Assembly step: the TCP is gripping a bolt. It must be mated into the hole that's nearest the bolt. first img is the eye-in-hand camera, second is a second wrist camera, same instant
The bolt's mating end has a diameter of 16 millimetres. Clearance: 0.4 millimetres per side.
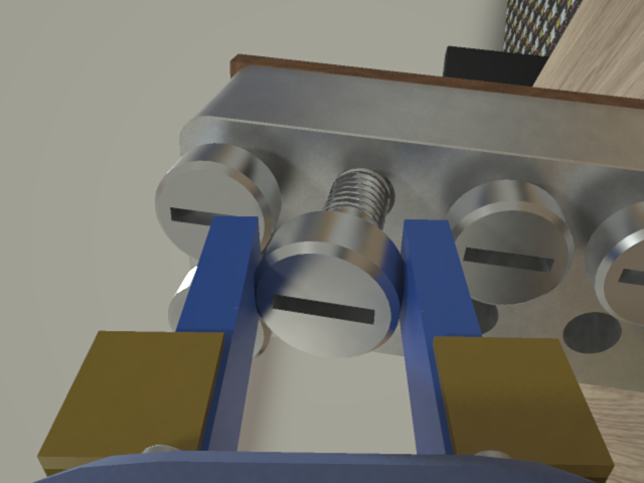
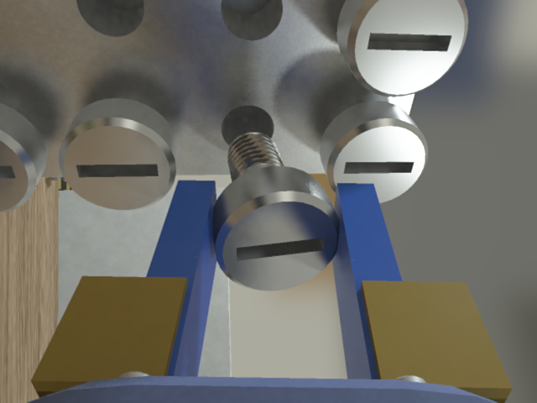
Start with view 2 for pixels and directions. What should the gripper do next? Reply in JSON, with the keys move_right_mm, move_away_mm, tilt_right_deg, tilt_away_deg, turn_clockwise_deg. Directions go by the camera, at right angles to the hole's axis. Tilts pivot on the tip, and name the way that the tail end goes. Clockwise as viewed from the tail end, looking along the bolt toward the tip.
{"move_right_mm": -0.1, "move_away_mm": -4.6, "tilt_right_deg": -4, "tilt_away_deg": 2, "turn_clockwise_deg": 0}
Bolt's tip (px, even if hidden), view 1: [361, 193]
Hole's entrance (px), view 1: [365, 196]
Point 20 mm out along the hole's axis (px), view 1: [357, 234]
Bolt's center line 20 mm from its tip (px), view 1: [346, 235]
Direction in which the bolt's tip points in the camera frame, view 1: [0.21, -0.57, 0.80]
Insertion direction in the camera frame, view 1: [0.14, -0.53, 0.84]
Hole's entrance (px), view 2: [247, 129]
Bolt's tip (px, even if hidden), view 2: [251, 153]
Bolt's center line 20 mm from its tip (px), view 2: [262, 188]
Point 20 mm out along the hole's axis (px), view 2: [253, 164]
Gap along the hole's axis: 7.1 mm
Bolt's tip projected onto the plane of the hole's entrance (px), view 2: [250, 141]
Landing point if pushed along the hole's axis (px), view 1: [363, 181]
